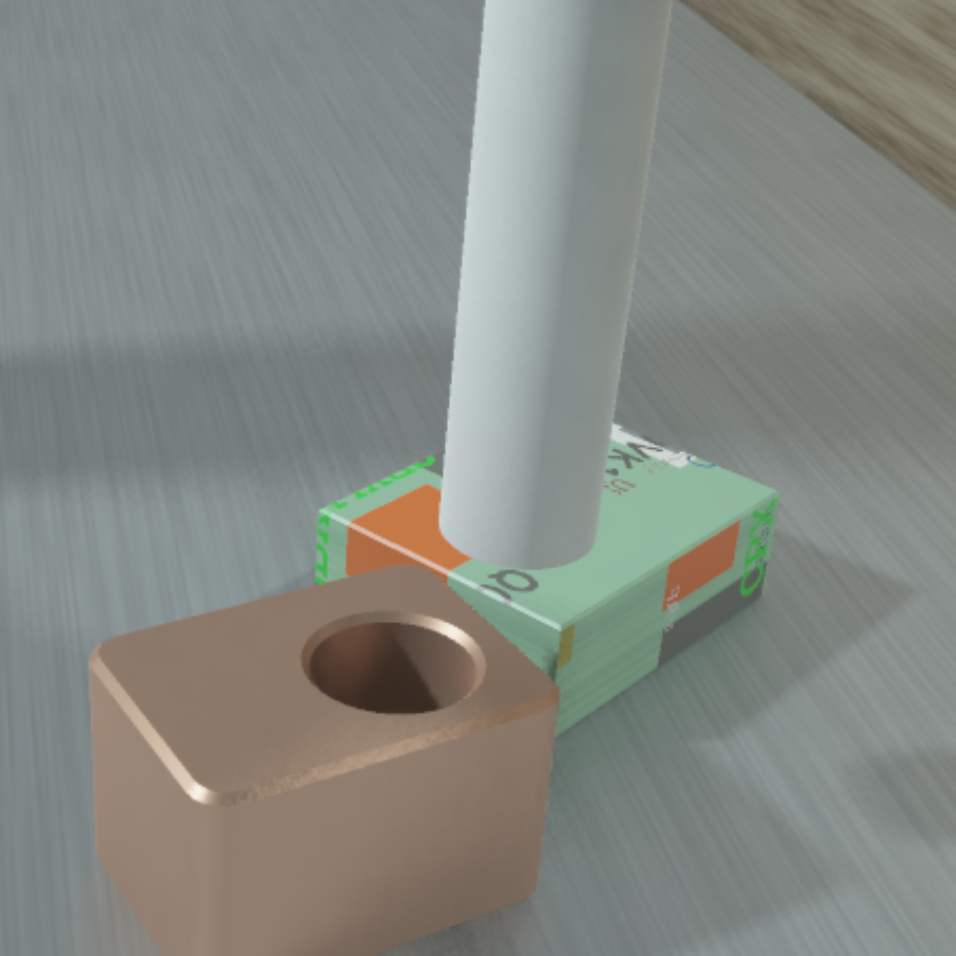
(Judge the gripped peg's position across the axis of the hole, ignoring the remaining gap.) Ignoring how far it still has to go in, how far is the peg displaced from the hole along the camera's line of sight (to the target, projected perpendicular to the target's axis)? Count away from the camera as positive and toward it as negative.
+14 mm

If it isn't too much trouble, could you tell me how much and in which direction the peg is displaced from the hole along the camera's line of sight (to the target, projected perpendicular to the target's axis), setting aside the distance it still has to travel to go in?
14 mm away from the camera

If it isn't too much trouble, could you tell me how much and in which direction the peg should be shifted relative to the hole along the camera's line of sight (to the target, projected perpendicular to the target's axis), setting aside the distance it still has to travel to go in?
14 mm toward the camera

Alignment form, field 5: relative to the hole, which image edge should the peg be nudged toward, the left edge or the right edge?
Left edge

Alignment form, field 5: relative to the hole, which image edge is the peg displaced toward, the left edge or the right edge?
Right edge
